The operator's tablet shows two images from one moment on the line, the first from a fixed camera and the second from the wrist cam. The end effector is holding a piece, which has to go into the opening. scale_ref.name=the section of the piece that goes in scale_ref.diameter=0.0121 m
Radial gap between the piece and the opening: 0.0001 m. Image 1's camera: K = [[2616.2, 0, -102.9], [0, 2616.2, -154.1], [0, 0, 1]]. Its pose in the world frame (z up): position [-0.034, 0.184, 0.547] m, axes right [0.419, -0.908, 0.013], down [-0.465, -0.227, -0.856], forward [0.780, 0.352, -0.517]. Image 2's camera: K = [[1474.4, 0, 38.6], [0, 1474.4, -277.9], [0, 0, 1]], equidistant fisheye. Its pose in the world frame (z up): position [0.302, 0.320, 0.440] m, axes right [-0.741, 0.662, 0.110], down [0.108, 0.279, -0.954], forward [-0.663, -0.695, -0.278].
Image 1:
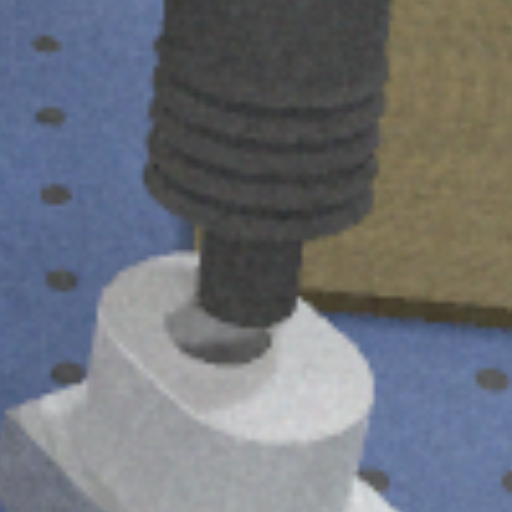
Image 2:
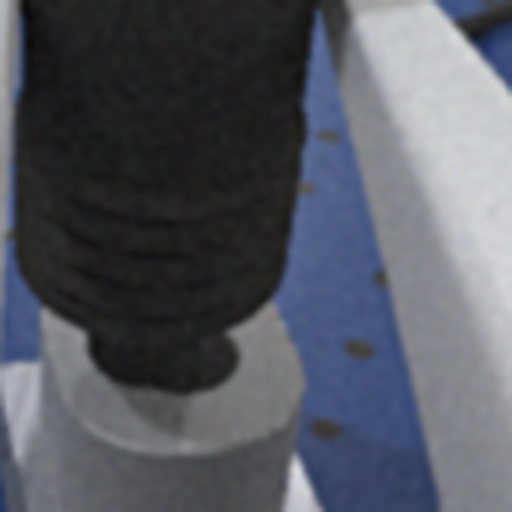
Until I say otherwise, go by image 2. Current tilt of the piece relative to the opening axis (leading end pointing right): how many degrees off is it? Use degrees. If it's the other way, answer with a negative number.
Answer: -0.6
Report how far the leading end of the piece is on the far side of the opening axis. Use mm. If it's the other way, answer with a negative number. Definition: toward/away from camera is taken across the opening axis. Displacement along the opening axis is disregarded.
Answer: -2
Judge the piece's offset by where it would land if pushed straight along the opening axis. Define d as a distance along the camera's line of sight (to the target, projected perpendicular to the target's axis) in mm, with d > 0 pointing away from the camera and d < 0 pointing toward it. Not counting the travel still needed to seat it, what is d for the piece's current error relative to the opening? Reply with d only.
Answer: -2
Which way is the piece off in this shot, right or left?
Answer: It's off to the left.
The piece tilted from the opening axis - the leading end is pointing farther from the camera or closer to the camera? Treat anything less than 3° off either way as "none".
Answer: farther
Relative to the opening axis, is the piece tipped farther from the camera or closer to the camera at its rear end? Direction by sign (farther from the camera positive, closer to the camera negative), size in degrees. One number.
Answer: -7.7
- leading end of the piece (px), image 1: x=245, y=302
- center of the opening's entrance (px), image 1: x=217, y=330
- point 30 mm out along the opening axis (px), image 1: x=257, y=122
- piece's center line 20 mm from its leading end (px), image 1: x=261, y=154
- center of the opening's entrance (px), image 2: x=181, y=354
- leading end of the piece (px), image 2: x=143, y=348
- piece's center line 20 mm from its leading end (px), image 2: x=153, y=216
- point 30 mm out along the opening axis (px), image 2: x=200, y=125
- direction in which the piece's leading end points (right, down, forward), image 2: [-0.01, 0.91, 0.42]
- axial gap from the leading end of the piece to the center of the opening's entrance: 2 mm
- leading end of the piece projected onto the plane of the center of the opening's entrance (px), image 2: x=141, y=363
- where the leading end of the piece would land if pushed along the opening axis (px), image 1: x=242, y=317
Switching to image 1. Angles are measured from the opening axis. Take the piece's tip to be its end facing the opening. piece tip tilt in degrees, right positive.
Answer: 4.4
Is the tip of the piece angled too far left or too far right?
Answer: Too far right
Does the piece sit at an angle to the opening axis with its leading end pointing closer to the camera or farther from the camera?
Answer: closer
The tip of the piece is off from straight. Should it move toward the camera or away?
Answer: away
